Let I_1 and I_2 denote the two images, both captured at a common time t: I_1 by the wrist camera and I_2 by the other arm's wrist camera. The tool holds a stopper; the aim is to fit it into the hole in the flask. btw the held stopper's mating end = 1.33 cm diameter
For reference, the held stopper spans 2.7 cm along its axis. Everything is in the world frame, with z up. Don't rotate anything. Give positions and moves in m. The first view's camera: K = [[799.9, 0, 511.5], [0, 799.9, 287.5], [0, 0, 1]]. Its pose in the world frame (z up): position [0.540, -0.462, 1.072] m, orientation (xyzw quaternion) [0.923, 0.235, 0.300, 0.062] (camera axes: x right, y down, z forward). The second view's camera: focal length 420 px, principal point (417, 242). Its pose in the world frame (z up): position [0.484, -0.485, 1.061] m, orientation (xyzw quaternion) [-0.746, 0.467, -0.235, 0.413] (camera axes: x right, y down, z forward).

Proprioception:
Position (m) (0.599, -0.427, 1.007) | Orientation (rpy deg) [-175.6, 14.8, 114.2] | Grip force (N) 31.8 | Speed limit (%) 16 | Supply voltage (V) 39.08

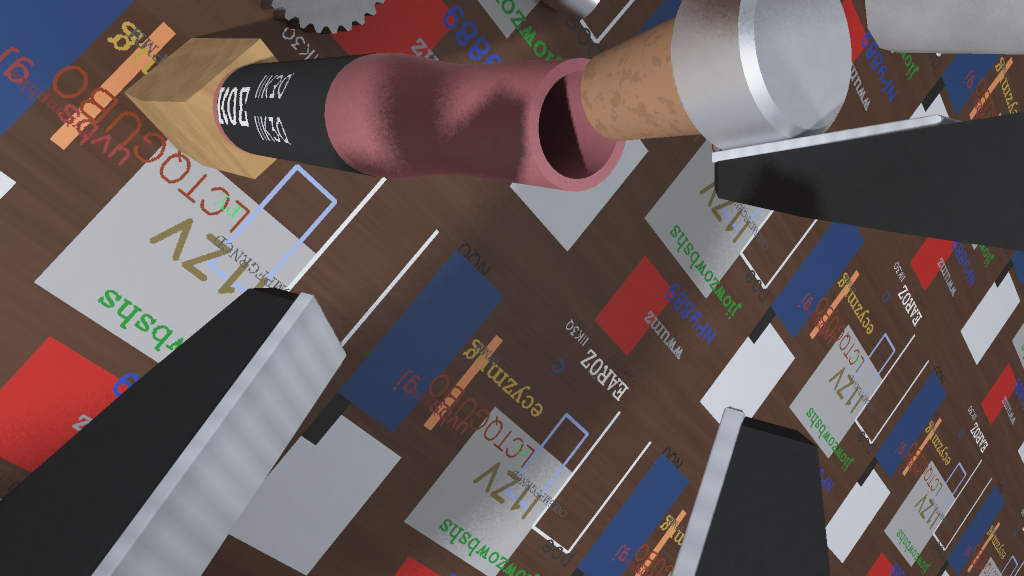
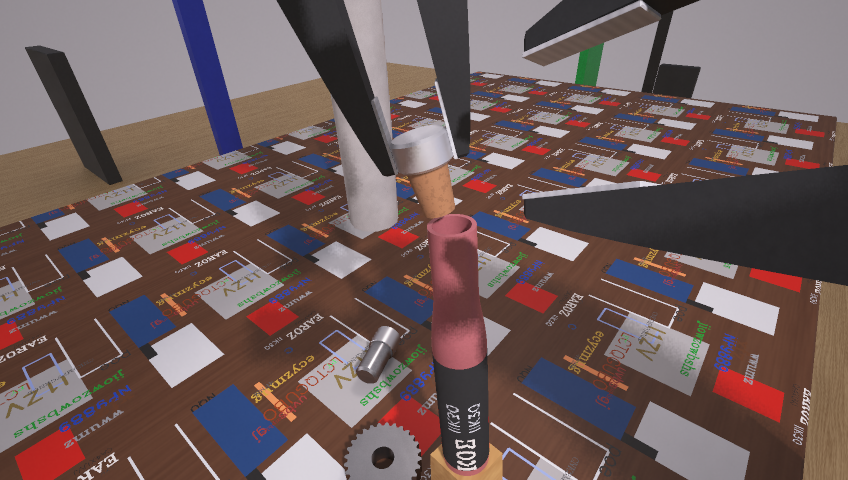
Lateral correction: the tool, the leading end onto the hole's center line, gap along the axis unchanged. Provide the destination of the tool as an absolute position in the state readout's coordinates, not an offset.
(0.601, -0.430, 1.007)
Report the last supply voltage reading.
39.08 V
